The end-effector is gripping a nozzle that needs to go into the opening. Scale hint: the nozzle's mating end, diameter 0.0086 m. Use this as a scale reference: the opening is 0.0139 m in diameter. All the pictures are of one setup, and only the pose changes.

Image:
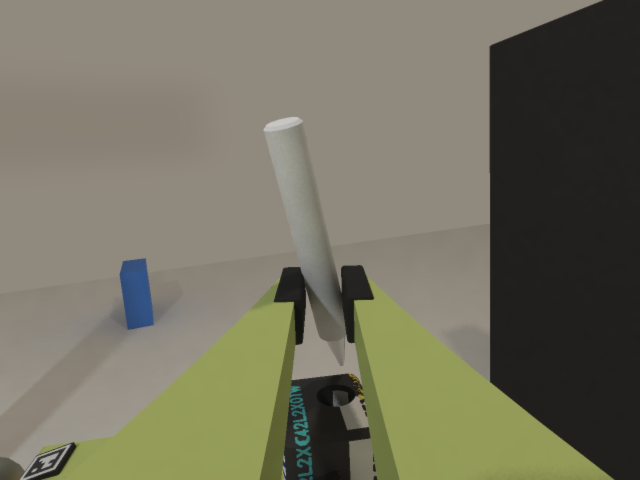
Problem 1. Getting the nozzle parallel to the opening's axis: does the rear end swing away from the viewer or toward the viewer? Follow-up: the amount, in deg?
16° away
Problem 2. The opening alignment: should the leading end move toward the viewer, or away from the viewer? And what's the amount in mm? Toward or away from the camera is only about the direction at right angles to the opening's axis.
14.2 mm toward
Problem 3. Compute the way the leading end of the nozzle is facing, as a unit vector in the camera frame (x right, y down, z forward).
[0.20, 0.87, 0.45]

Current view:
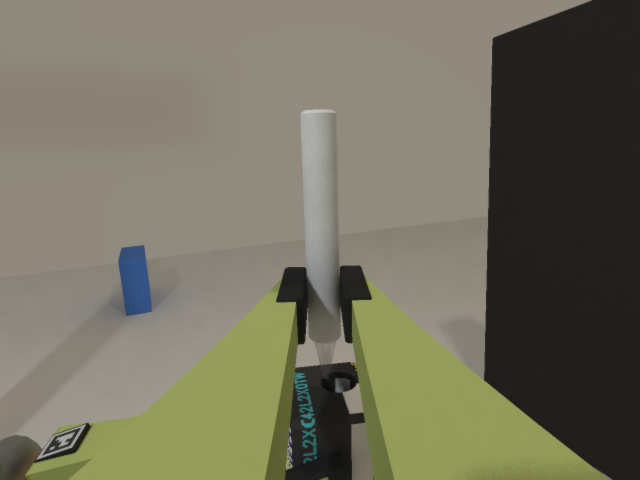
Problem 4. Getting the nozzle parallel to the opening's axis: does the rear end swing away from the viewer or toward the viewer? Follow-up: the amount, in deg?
0°
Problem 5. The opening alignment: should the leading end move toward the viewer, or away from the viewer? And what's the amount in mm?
3.9 mm away
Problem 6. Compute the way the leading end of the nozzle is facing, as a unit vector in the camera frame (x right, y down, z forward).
[0.03, 0.97, 0.23]

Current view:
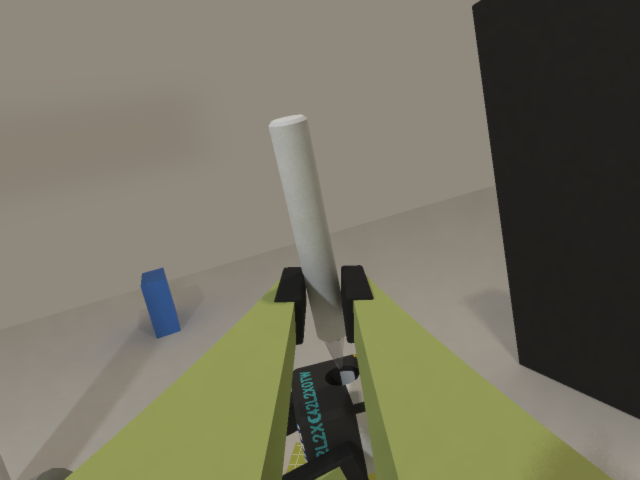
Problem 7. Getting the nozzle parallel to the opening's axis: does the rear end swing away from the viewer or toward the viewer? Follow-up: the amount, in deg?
11° away
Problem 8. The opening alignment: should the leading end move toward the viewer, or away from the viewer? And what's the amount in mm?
3.0 mm away
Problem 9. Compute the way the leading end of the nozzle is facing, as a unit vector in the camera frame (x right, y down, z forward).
[0.18, 0.89, 0.41]

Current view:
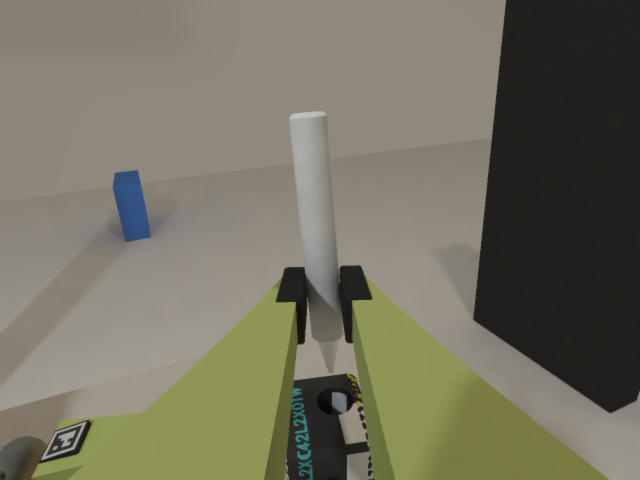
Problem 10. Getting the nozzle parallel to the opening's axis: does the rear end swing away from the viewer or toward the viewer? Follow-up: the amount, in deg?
4° toward
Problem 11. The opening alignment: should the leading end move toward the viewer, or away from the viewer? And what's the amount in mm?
4.7 mm toward
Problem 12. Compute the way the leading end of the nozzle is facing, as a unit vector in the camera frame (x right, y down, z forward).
[0.08, 0.94, 0.34]

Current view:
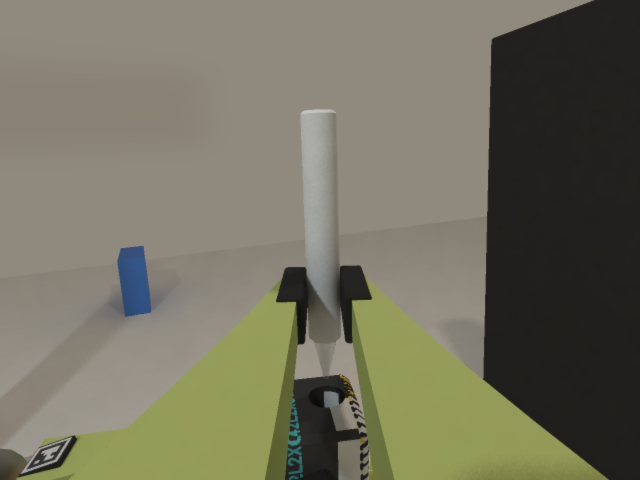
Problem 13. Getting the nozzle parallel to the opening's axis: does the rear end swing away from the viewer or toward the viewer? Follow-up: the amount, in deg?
0°
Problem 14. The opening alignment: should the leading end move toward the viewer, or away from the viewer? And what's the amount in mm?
0.0 mm
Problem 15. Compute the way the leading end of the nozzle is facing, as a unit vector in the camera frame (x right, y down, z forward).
[0.03, 0.97, 0.23]

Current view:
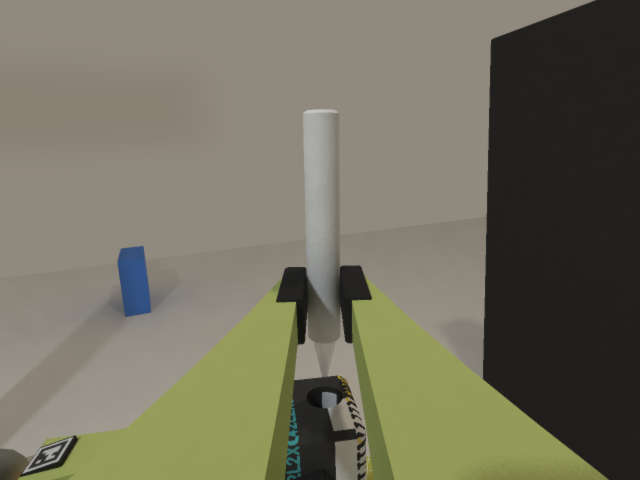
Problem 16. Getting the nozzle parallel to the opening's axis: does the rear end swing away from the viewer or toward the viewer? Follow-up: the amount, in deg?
0°
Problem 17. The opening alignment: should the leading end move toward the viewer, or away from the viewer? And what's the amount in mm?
1.8 mm away
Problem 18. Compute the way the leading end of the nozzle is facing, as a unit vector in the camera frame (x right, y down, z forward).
[0.02, 0.97, 0.23]

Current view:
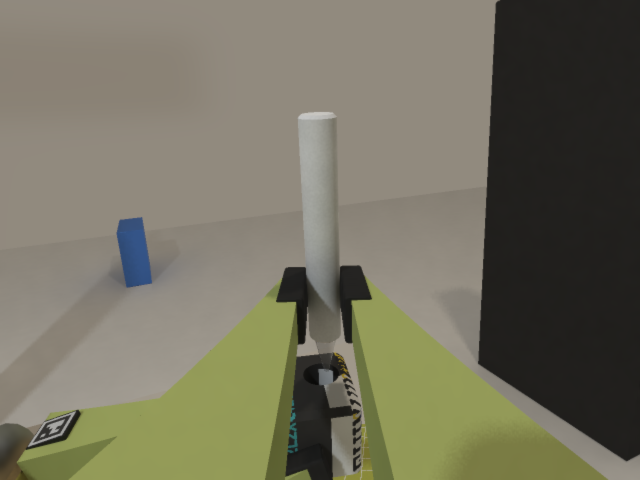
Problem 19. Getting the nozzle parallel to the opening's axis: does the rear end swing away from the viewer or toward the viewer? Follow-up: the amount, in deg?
5° away
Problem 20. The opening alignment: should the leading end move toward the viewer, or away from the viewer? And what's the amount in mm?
0.2 mm away
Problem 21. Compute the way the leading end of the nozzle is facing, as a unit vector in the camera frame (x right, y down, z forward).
[0.04, 0.92, 0.38]

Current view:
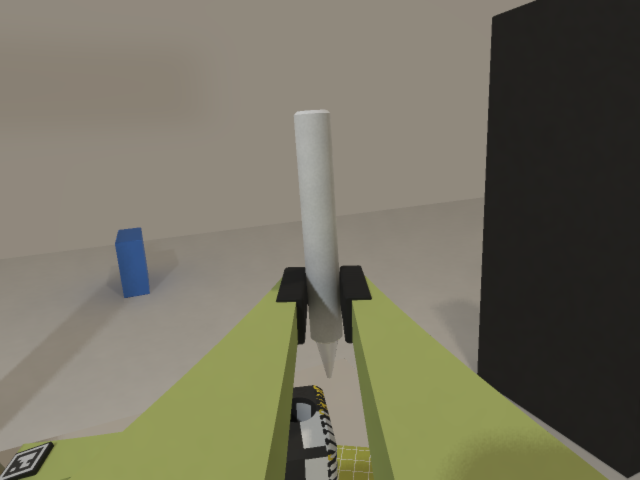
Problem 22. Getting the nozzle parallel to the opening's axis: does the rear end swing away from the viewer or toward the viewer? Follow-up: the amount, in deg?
2° toward
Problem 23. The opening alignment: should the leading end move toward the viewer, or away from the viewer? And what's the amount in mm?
2.4 mm toward
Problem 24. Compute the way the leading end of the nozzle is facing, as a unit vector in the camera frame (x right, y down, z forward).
[0.06, 0.97, 0.24]
